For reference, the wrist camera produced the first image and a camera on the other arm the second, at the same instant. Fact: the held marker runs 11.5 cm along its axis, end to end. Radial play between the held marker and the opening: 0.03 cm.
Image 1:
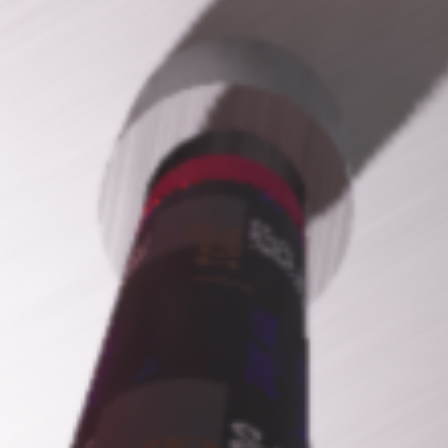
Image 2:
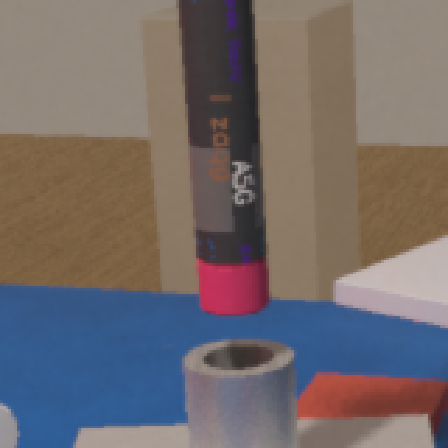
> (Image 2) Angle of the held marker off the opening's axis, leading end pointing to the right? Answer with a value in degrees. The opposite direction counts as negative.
0
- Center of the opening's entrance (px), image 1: [226, 210]
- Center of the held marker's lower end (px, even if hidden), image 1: [222, 235]
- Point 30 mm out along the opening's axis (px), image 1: [215, 288]
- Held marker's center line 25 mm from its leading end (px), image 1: [212, 308]
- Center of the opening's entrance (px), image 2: [238, 357]
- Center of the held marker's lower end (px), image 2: [235, 307]
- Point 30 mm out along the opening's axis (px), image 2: [230, 220]
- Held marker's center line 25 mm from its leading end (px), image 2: [227, 191]
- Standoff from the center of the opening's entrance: 11.2 mm
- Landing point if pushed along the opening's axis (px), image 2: [238, 356]
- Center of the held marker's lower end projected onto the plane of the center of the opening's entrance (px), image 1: [225, 209]
